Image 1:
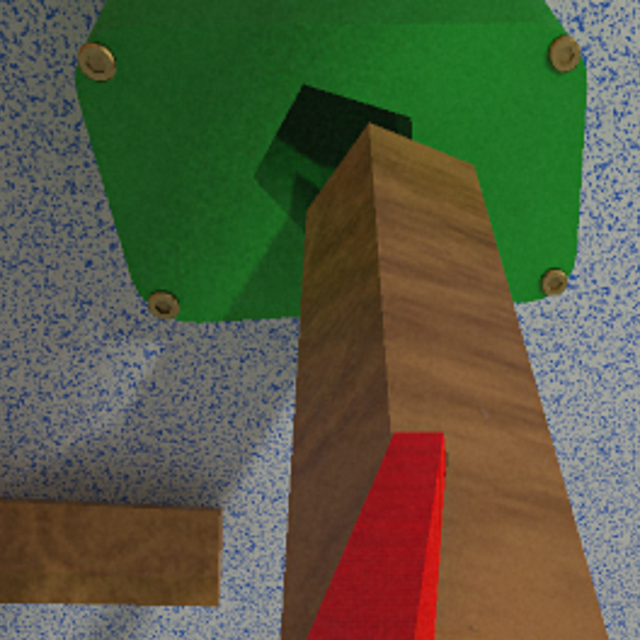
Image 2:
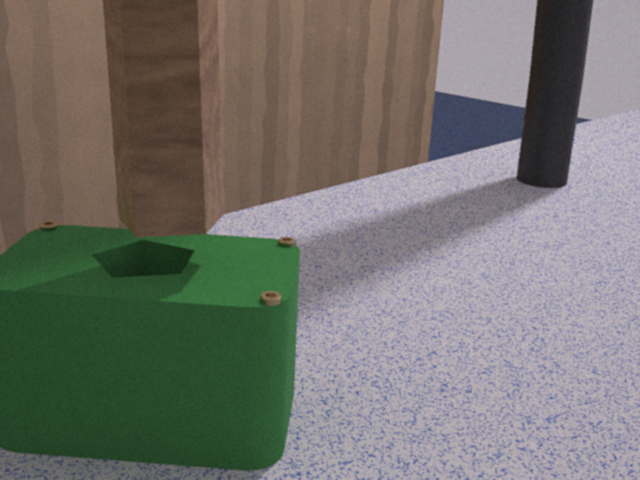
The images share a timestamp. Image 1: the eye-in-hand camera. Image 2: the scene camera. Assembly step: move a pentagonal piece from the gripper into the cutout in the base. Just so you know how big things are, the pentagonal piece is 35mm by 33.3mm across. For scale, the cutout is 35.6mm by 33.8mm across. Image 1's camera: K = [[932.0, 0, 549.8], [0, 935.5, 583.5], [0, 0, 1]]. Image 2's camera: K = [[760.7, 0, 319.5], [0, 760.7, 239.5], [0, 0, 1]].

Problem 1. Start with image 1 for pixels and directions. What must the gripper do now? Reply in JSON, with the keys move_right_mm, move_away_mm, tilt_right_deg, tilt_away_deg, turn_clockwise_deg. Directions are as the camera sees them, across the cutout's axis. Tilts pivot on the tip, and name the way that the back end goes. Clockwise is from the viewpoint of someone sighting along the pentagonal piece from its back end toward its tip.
{"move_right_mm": -10.1, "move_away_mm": -3.3, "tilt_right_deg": 2, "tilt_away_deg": 2, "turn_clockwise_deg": -5}
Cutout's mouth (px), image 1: (343, 174)
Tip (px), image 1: (398, 215)
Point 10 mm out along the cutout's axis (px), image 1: (345, 193)
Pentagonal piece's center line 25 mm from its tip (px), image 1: (405, 269)
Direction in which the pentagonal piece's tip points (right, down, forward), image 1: [-0.16, -0.68, 0.71]
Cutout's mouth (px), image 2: (144, 258)
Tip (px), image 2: (171, 221)
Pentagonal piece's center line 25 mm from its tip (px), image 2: (167, 147)
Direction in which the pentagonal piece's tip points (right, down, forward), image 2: [-0.01, 0.95, 0.32]
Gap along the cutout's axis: 1.5 cm
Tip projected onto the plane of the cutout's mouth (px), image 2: (172, 263)
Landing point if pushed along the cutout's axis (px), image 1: (392, 185)

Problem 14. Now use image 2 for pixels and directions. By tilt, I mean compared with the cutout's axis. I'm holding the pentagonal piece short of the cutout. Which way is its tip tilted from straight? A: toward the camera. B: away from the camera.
A

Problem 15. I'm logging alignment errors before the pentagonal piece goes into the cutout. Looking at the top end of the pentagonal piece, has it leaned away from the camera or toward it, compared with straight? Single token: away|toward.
away
